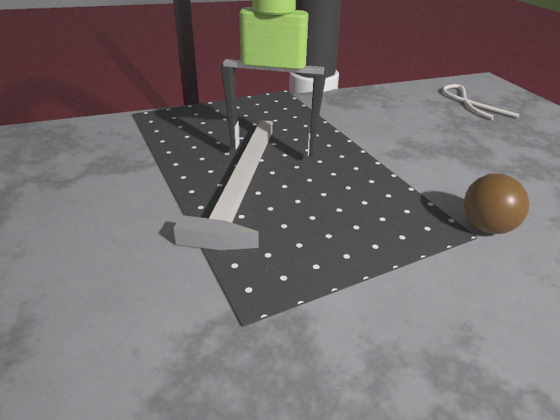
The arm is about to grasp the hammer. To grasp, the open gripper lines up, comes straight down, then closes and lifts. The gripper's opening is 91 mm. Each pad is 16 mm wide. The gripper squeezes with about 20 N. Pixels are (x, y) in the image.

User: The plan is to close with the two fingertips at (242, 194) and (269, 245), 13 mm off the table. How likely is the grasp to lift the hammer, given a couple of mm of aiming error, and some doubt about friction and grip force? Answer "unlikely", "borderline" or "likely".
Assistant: borderline
